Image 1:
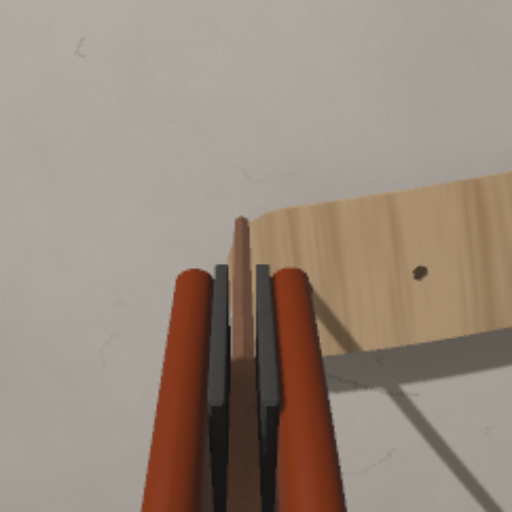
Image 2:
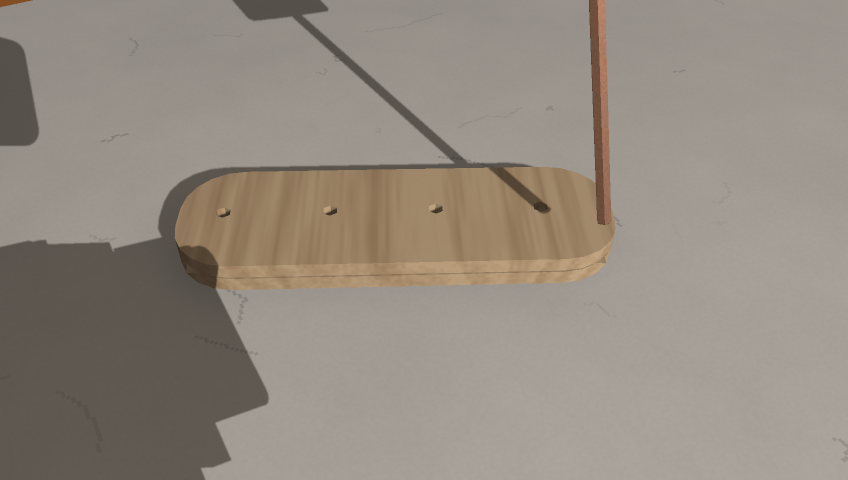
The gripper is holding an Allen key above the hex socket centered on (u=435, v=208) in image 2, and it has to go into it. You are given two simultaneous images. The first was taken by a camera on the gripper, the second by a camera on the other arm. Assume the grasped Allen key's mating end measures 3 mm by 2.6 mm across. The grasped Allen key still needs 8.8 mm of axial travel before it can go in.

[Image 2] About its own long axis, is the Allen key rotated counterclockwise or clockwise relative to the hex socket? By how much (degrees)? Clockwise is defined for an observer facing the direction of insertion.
8° clockwise
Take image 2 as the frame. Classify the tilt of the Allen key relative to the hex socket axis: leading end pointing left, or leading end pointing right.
Right
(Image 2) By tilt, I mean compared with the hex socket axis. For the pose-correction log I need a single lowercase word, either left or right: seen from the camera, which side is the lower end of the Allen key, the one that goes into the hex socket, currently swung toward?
right
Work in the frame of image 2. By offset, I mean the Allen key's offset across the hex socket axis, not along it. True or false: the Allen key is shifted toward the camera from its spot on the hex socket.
True
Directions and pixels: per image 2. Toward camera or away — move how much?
9 mm away from the camera.
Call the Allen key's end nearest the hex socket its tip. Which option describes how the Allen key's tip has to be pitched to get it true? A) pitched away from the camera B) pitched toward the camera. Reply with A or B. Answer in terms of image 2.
A
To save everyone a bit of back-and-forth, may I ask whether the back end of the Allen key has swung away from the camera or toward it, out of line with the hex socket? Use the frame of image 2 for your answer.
Away
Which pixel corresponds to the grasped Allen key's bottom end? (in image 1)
(241, 223)
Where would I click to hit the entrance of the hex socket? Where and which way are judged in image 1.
(420, 273)
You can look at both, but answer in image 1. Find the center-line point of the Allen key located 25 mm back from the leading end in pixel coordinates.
(242, 276)
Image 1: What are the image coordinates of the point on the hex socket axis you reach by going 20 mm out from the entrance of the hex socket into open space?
(434, 293)
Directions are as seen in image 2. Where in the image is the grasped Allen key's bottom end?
(604, 222)
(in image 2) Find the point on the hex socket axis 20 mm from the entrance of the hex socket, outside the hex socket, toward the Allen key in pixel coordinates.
(437, 132)
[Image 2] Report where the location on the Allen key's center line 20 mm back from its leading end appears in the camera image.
(601, 126)
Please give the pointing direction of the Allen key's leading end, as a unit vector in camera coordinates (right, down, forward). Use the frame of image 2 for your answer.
[0.14, 0.87, 0.47]
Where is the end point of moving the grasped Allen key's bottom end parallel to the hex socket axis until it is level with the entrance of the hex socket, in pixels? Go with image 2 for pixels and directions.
(597, 254)
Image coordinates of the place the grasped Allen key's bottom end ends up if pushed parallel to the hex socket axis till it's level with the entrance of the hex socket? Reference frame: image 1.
(249, 219)
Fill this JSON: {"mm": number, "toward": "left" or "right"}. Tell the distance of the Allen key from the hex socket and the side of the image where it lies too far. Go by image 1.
{"mm": 34, "toward": "left"}
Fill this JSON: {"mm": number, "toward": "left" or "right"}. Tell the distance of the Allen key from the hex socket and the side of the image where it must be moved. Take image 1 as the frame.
{"mm": 34, "toward": "right"}
